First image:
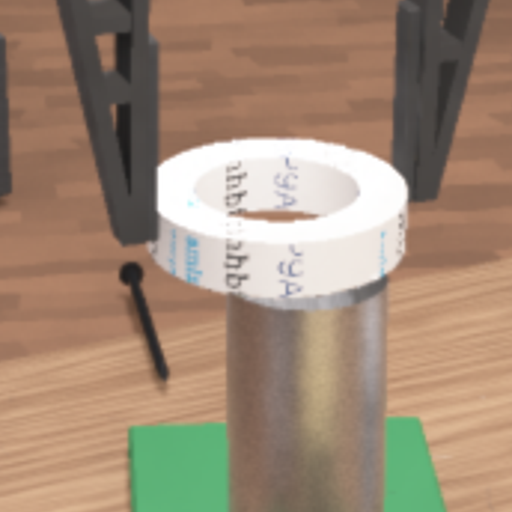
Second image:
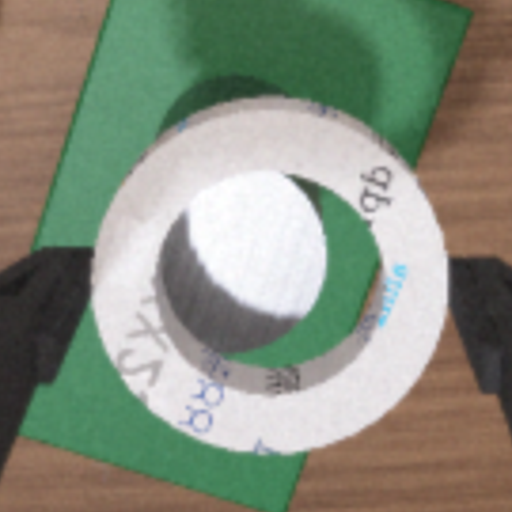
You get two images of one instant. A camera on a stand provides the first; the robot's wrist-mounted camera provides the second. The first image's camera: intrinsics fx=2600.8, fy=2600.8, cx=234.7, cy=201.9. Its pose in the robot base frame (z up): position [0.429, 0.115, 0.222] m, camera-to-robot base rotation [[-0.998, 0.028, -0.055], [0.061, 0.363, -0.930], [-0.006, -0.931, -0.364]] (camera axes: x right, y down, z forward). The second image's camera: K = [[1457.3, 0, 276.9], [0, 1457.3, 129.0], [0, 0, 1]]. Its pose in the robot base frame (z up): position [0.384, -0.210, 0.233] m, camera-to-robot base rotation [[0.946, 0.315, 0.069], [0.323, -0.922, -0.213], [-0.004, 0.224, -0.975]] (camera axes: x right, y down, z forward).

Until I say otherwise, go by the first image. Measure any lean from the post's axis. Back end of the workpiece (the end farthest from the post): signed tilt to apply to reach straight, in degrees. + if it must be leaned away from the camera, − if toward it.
2.2°
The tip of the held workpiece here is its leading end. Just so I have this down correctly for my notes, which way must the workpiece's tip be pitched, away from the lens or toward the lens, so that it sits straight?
Toward
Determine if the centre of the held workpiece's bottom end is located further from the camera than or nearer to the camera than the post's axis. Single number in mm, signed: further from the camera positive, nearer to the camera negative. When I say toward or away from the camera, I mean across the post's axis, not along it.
-4.0
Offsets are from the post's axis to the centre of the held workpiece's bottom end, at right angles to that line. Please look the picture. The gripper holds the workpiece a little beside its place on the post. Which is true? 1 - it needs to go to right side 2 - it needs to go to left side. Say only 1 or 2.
1
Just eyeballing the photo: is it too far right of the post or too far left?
It's too far left.
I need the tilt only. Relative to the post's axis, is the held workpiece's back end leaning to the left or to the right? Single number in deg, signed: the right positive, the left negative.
0.8
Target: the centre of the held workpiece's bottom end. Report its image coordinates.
x=276, y=243
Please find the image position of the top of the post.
x=307, y=277
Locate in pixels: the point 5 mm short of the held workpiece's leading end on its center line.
x=276, y=214
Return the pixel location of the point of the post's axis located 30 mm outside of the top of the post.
x=307, y=99
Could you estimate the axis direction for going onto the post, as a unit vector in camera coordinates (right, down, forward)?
[0.01, 0.93, 0.36]
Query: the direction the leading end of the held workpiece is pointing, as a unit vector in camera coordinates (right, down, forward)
[-0.01, 0.92, 0.40]
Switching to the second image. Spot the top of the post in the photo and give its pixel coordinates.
x=222, y=257
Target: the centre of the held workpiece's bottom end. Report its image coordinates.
x=270, y=262
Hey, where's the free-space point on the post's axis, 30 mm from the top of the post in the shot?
x=210, y=345
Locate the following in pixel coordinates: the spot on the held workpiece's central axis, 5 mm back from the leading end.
x=270, y=274
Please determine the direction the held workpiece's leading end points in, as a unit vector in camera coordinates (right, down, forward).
[0.00, -0.18, 0.98]
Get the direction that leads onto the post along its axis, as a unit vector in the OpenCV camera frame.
[0.00, -0.22, 0.97]
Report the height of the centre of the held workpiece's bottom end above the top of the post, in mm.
7.5
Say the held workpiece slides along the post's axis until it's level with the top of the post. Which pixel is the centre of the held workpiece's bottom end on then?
x=271, y=244
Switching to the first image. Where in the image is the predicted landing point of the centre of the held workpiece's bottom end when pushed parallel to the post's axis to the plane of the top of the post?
x=276, y=287
